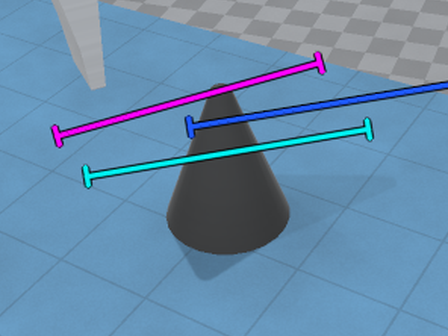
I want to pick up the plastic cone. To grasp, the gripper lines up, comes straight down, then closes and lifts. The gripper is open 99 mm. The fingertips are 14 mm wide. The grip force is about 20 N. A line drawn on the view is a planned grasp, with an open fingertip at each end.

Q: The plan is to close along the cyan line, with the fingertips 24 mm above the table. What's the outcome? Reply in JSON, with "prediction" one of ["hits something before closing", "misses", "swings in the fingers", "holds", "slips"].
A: {"prediction": "holds"}
